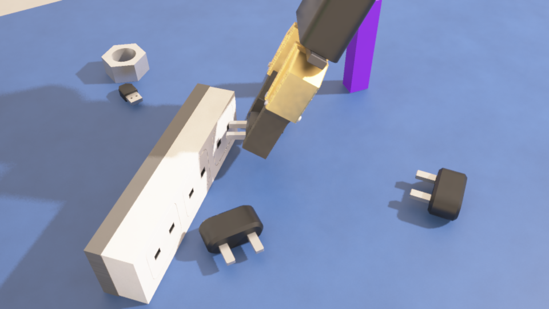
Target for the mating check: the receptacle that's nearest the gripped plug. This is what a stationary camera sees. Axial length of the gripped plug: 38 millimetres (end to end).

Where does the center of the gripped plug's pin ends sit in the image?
x=227, y=130

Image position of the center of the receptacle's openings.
x=223, y=134

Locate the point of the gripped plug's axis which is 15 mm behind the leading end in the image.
x=246, y=129

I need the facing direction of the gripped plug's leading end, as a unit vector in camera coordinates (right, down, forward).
[-1.00, 0.01, 0.01]

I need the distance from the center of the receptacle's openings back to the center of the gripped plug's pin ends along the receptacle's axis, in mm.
4.0 mm

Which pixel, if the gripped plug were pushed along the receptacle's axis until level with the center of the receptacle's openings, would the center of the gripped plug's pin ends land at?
x=223, y=129

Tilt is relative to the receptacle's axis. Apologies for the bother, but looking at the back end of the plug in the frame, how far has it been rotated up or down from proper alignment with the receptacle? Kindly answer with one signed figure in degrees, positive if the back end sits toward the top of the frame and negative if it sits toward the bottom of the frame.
+12°

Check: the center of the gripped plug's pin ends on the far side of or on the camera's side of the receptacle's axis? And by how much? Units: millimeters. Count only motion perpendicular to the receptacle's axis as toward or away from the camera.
Unclear from this view: somewhere between 9.0 mm to the camera's side and 2.0 mm to the far side. I'd look again from closer, or from another side.

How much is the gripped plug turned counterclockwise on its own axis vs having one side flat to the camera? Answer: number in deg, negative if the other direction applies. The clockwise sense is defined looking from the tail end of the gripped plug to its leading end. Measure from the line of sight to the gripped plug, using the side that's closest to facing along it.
25

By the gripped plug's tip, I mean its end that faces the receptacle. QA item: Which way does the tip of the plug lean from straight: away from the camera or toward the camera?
The tip leans 11° toward the camera.

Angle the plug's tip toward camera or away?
away

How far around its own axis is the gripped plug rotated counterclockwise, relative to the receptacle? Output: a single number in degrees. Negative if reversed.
-18

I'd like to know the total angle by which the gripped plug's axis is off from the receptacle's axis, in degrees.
17°
